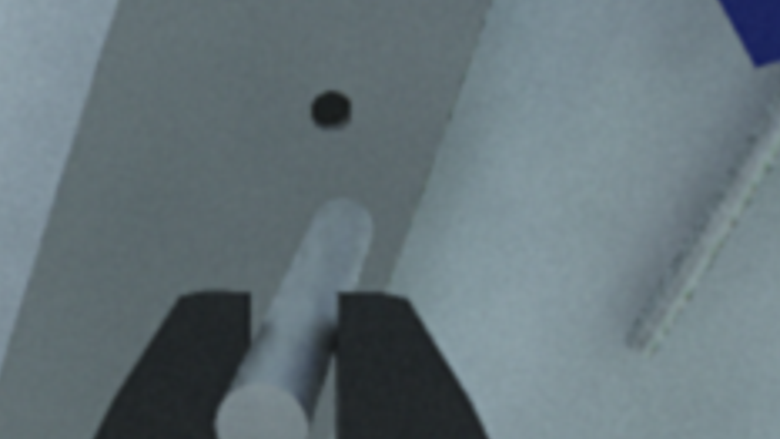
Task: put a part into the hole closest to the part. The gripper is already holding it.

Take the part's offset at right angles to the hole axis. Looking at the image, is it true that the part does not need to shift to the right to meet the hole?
No
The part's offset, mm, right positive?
-2.3 mm
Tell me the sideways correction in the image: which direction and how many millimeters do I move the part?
Right, 2.3 mm
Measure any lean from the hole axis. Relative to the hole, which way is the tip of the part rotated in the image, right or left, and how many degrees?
Right, 8 degrees
